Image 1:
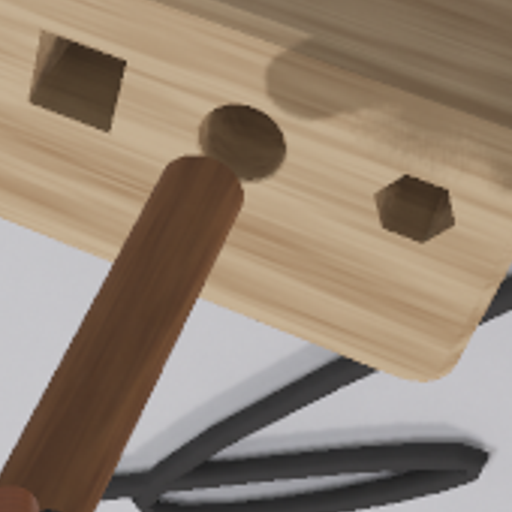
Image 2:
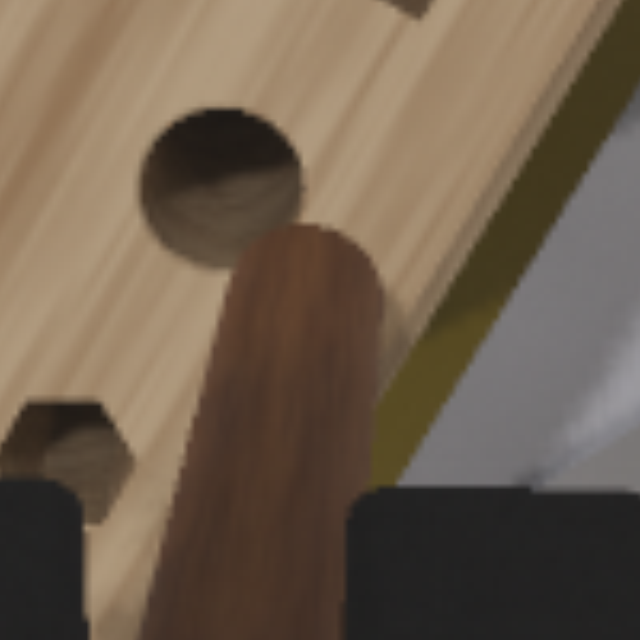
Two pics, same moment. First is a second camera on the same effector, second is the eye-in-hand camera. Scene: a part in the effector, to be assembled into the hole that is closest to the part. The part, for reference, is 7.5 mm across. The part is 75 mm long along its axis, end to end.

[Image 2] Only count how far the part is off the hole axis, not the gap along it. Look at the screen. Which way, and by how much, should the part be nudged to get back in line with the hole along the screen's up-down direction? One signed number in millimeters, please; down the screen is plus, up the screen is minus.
-2 mm

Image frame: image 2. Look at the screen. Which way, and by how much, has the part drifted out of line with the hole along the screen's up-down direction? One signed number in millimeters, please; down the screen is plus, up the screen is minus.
+2 mm

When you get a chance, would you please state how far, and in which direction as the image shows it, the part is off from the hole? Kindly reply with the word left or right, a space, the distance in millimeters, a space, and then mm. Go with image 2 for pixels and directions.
right 4 mm

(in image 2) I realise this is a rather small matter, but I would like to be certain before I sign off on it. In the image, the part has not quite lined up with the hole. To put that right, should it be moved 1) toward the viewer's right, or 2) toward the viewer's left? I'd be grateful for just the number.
2

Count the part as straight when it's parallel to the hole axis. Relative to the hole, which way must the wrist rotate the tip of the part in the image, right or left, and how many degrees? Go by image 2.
Left, 3 degrees

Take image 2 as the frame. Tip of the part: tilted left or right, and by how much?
Right by 3°
